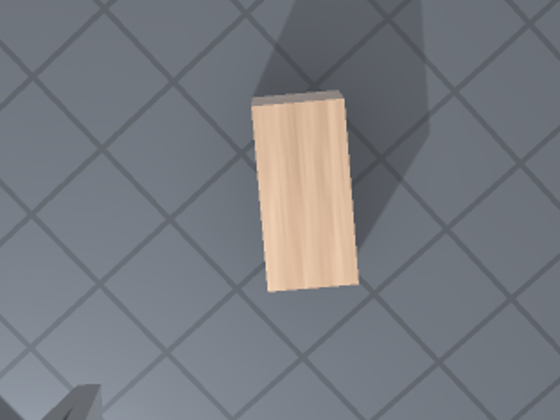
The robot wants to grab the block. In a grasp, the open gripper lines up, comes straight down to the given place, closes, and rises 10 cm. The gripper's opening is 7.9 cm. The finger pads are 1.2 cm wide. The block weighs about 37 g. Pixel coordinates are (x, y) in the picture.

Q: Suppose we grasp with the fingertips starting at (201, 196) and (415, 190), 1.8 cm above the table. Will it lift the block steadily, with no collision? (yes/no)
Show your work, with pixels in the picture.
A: Way in: clear.
The fingers overlap it by 0.9 cm from their tips.
Width at the pads: 3.3 cm
Once gripped, the pads press on it head-on.
Weight: about 37 g
Center of mass: (304, 188), 0.1 cm horizontally from the middle of where it's gripped
The pads can hold that.
Answer: yes
